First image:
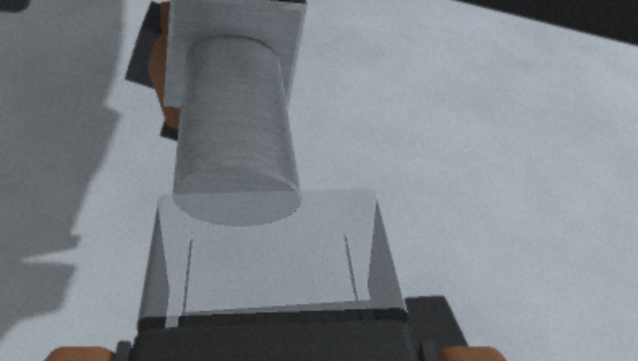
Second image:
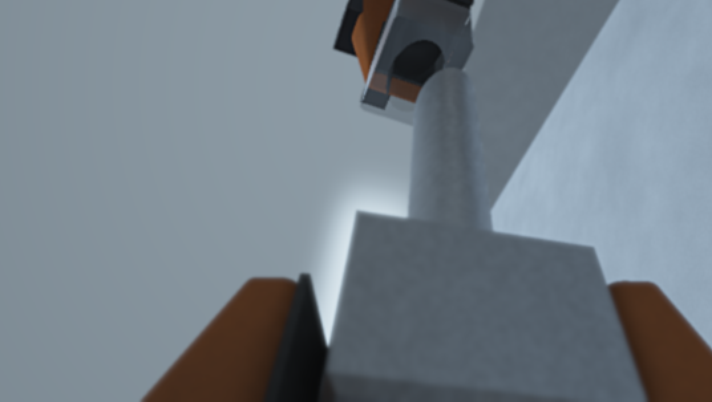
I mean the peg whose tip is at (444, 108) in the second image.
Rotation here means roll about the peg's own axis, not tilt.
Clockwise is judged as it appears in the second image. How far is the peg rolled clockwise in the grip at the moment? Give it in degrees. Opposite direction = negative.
13.6

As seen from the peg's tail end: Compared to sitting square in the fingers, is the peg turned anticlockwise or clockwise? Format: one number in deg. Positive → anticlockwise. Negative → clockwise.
-13.6

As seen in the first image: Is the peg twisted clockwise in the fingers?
no

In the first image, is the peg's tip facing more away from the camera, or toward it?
toward

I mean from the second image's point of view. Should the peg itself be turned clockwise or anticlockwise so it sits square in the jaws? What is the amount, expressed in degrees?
anticlockwise, 13.6°
